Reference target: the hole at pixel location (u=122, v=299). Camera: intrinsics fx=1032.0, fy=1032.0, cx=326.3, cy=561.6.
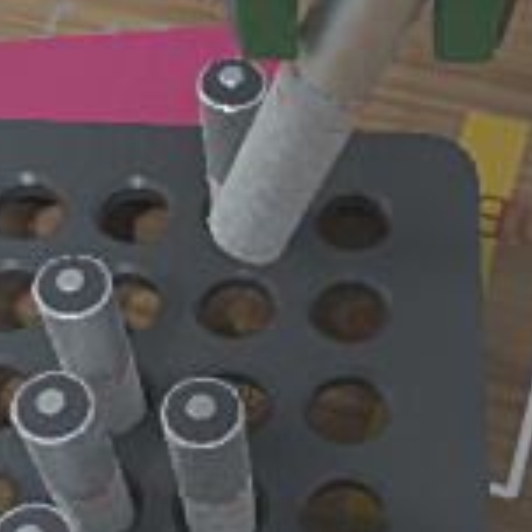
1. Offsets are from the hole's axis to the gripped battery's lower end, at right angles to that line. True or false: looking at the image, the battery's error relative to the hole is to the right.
True
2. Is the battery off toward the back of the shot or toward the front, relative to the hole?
Toward the front
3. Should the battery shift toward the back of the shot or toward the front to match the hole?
Toward the back
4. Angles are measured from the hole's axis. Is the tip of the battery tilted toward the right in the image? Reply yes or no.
no
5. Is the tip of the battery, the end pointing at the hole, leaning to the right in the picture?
No
